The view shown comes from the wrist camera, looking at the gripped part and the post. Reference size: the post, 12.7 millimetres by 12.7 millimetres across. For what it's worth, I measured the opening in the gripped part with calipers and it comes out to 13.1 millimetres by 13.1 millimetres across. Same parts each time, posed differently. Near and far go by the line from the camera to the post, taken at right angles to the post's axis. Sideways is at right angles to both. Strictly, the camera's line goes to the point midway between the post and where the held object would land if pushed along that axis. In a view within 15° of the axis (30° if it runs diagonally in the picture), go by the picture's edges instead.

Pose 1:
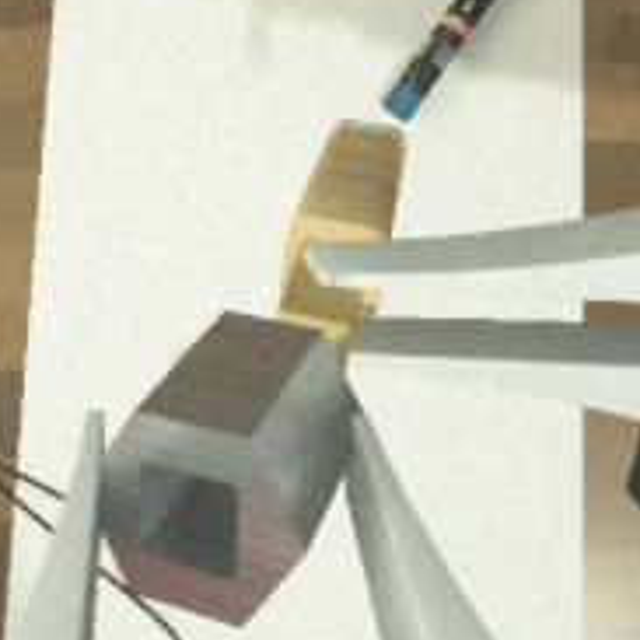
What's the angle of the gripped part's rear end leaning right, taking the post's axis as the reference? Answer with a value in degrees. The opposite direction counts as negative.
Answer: -8
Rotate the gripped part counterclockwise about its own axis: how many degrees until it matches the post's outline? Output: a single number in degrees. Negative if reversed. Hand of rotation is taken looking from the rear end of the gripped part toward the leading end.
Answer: -5
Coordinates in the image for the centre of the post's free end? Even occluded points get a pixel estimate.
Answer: (306, 358)

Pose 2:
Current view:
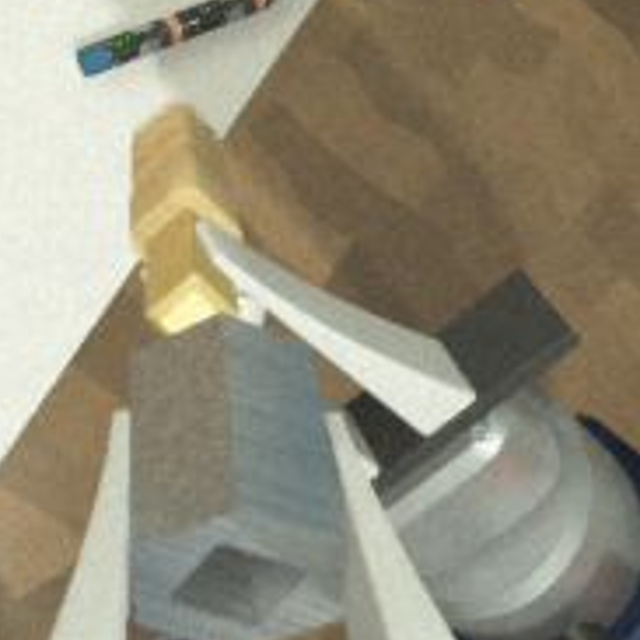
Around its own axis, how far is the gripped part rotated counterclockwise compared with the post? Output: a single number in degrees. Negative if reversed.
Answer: 20
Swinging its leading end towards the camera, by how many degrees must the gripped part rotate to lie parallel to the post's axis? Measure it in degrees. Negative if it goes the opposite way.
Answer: -17
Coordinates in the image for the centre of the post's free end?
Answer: (194, 322)

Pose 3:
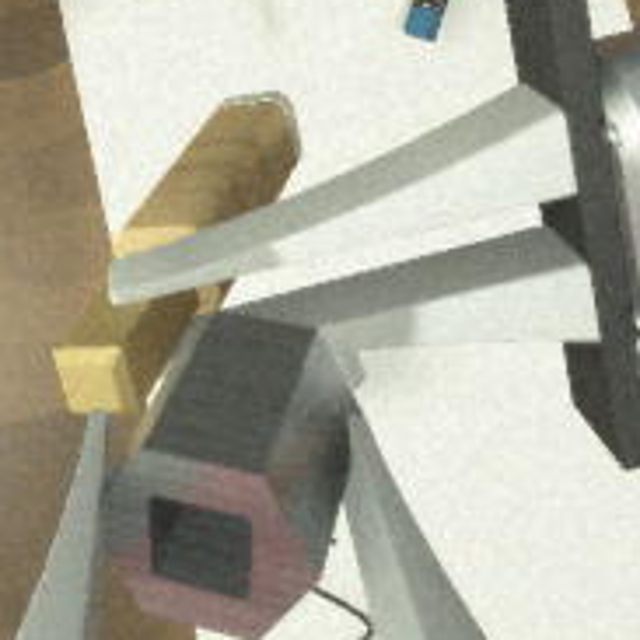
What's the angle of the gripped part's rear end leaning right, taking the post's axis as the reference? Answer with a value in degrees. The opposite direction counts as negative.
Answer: 0
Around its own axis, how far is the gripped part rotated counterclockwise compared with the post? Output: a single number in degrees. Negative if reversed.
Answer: -15
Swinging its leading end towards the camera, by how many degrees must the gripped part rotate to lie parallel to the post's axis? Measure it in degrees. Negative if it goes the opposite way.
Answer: 0
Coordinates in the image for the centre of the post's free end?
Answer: (91, 388)

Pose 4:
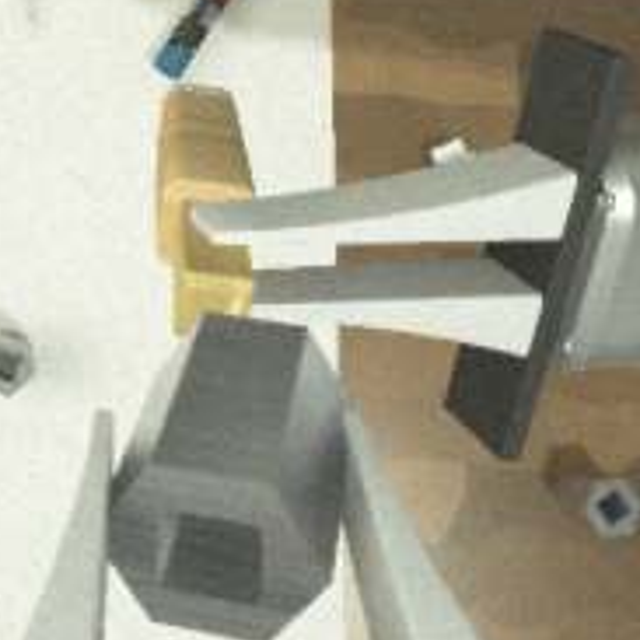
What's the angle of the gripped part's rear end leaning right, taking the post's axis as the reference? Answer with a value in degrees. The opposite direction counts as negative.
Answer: -15
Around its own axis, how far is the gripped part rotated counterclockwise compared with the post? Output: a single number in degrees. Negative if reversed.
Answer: 8
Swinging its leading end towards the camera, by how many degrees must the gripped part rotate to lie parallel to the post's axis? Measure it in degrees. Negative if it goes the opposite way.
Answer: -5
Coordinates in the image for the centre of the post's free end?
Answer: (214, 313)
